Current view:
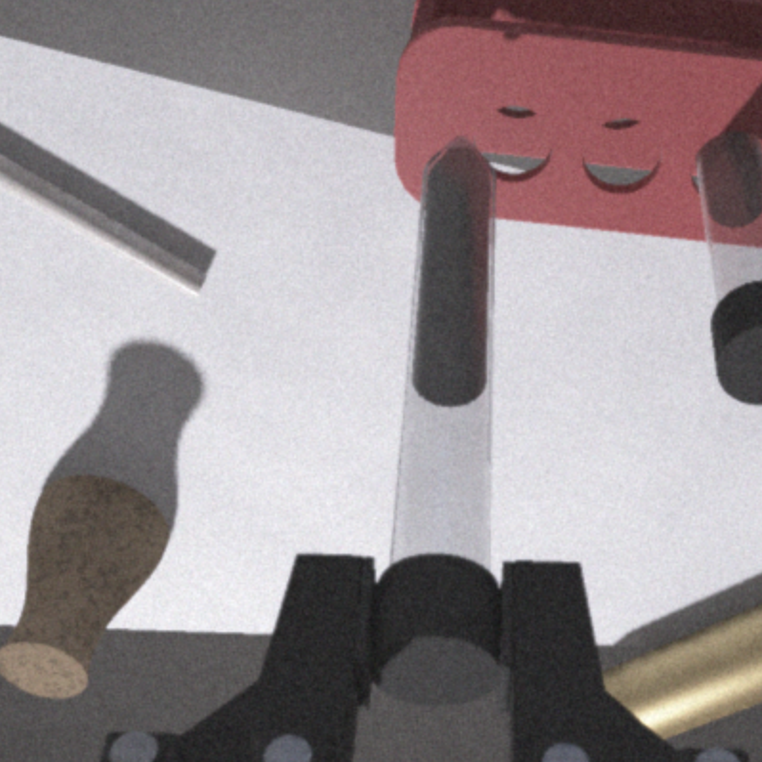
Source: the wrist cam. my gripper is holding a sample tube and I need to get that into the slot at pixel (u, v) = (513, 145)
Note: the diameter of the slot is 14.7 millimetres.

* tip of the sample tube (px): (461, 143)
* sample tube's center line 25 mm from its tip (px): (456, 231)
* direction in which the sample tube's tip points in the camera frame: [0.02, -0.78, 0.62]
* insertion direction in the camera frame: [0.06, -0.72, 0.69]

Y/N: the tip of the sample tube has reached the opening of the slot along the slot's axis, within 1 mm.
no
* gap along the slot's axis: 12.0 mm
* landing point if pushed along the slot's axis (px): (466, 111)

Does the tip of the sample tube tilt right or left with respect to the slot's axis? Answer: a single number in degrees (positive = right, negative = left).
-3

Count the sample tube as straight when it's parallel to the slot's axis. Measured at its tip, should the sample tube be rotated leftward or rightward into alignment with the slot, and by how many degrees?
Rightward, 3°

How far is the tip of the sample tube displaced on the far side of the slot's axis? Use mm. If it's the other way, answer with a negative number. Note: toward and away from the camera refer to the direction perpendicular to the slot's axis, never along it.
-5.0

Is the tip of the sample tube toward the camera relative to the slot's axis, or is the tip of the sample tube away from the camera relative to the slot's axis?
toward

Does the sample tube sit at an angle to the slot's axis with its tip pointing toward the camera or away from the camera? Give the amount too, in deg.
toward, 5 degrees
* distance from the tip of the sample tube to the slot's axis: 10.5 mm
